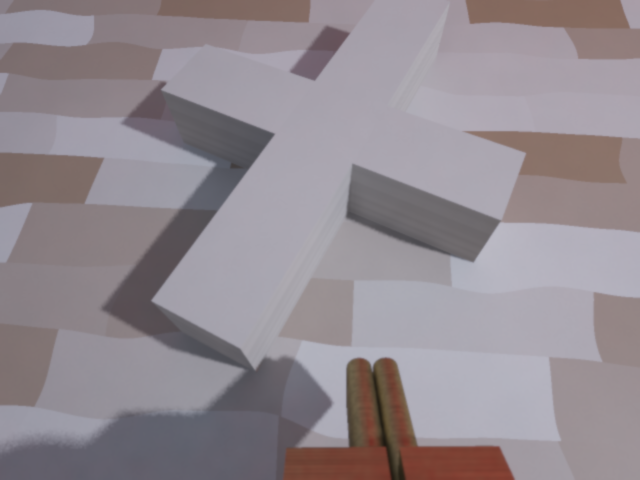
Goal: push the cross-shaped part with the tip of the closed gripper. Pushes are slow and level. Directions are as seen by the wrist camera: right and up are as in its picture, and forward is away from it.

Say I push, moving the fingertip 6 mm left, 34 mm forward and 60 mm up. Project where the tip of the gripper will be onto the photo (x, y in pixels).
(340, 156)

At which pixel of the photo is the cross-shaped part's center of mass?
(332, 147)

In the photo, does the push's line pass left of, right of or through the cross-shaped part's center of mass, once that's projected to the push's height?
Through it

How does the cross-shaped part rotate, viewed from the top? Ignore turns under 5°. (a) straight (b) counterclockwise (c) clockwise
a

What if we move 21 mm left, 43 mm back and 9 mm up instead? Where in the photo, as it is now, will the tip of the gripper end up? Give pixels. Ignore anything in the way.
(256, 429)

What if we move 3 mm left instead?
(360, 385)

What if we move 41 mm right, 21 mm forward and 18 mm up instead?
(506, 296)

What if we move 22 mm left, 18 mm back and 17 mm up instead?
(270, 328)

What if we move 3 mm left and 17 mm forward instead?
(353, 364)
